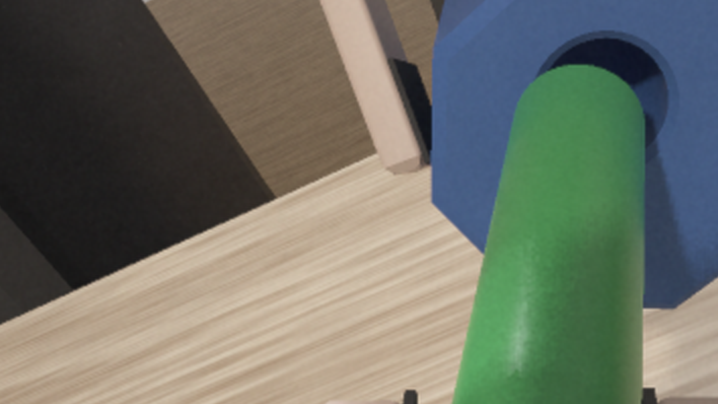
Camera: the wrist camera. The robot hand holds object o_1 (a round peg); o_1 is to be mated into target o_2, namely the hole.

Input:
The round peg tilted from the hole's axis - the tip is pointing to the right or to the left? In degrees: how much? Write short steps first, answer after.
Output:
Tip at (579, 124)
50 mm back along its center line: (553, 354)
If it were straight, that would be at (602, 302)
The difference has a component of 58.7 px to the left
At about 10.09 px/mm, that's 58.7 / 10.09 = 5.8 mm
Its tail end leans asin(5.8 / 50) = 7° that way, so its tip points to the right
Final answer: Right, 7°
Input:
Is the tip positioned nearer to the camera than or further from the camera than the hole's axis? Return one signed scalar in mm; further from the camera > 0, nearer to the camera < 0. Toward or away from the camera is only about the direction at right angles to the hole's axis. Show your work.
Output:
Tip at (579, 124), hole at (604, 107)
Gap along the axis ≈ 3.9 mm
Pushed straight in, it lands at (578, 115)
Its miss has a component of 2.9 px further from the camera
Scale that way ≈ 6.93 px/mm
Offset = 2.9 / 6.93 = 0.4 mm
Final answer: 0.4
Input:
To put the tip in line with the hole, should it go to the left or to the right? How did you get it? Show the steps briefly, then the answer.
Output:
Tip at (579, 124), hole at (604, 107)
Gap along the axis ≈ 3.9 mm
Pushed straight in, it lands at (578, 115)
Its miss has a component of 27.1 px to the left
Scale that way ≈ 7.16 px/mm
Offset = 27.1 / 7.16 = 3.8 mm
Final answer: Right
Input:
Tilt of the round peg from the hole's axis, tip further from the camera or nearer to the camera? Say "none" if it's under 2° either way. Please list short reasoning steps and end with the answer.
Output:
Tip at (579, 124)
50 mm back along its center line: (553, 354)
If it were straight, that would be at (602, 302)
The difference has a component of 46.4 px further from the camera
At about 8.7 px/mm, that's 46.4 / 8.7 = 5.3 mm
Its tail end leans asin(5.3 / 50) = 6° that way, so its tip points nearer to the camera
Final answer: Nearer
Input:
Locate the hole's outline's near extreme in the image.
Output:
(593, 41)
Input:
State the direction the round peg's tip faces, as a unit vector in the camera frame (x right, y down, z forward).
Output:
[0.08, -0.65, 0.76]
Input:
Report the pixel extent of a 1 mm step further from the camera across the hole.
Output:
7.0
